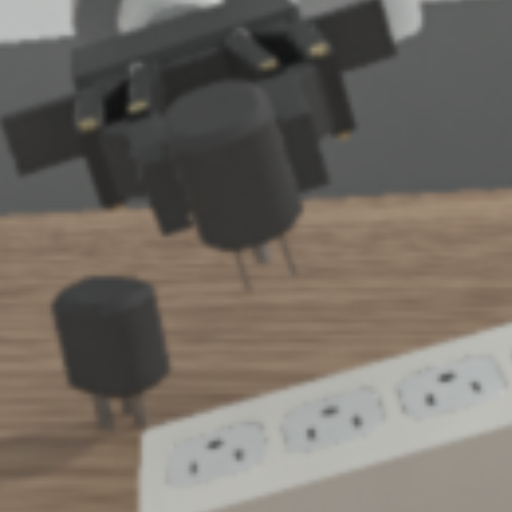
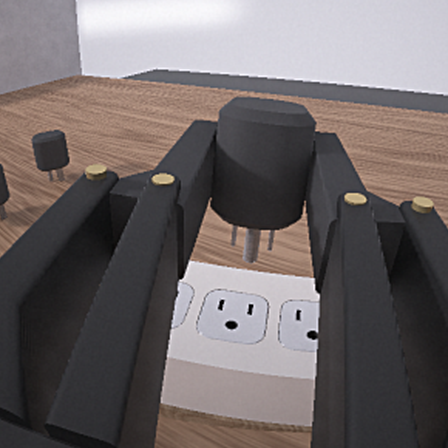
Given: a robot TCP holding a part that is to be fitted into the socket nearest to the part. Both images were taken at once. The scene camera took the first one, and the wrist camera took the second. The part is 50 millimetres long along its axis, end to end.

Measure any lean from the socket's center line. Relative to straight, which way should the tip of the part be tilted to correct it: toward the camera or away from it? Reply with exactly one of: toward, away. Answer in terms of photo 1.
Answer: toward
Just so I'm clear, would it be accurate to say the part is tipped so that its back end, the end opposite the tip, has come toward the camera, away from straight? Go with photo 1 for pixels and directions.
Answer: Yes
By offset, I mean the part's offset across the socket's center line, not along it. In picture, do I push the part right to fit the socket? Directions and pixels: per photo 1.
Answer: Yes
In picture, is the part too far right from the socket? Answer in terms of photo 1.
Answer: No
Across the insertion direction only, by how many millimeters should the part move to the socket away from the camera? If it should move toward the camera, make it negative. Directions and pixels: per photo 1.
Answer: -11 mm
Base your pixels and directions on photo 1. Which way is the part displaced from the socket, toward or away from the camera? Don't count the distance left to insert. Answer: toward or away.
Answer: away
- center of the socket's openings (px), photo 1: (332, 420)
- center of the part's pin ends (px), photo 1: (267, 270)
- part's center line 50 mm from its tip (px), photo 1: (213, 109)
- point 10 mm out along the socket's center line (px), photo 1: (322, 388)
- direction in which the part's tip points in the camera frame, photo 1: [0.30, 0.85, 0.44]
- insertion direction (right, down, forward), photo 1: [0.29, 0.90, 0.31]
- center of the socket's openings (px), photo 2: (233, 315)
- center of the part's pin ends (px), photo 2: (250, 251)
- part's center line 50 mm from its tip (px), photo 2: (269, 105)
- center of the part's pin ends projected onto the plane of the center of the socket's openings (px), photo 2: (242, 334)
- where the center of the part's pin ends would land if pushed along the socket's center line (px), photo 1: (310, 409)
